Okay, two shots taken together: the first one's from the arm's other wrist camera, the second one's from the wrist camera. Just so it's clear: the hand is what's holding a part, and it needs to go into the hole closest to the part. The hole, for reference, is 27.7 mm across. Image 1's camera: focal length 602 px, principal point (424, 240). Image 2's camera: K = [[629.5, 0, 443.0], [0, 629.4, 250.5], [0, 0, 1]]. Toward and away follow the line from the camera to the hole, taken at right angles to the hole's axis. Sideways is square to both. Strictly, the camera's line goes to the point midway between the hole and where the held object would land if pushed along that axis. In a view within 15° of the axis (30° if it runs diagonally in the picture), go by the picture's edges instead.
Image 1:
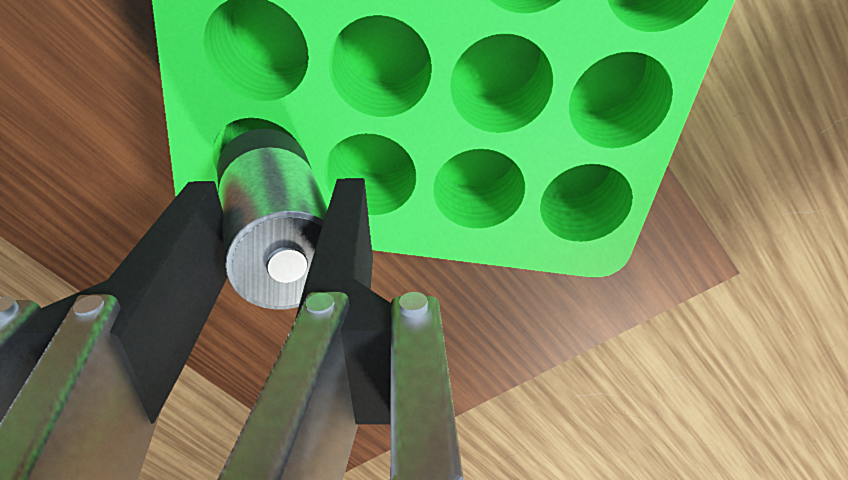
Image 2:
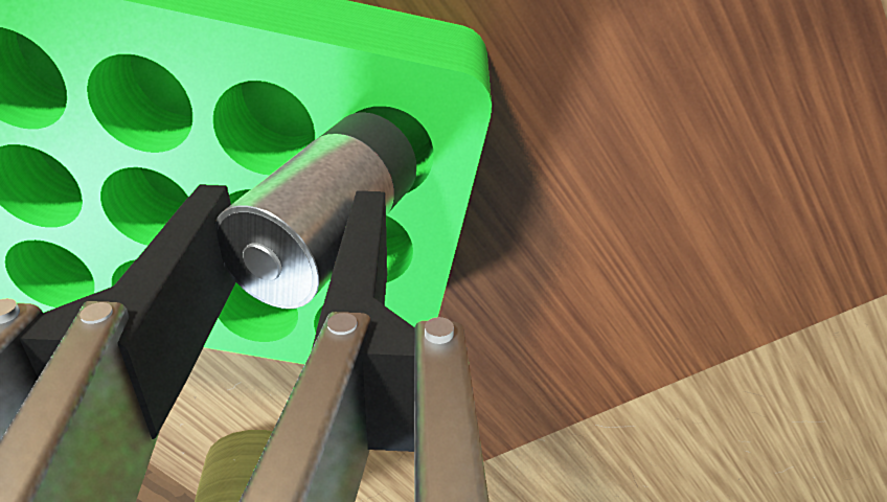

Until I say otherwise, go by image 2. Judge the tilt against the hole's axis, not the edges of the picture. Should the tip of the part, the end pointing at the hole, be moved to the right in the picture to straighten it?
No
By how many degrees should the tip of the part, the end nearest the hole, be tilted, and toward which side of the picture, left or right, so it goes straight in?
19° to the left
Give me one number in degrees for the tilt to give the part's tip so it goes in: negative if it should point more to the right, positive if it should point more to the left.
+19°
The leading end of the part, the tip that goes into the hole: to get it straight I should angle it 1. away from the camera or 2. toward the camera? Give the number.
1
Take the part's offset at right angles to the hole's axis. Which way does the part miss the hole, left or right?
left
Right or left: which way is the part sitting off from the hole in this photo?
left
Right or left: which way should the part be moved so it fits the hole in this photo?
right
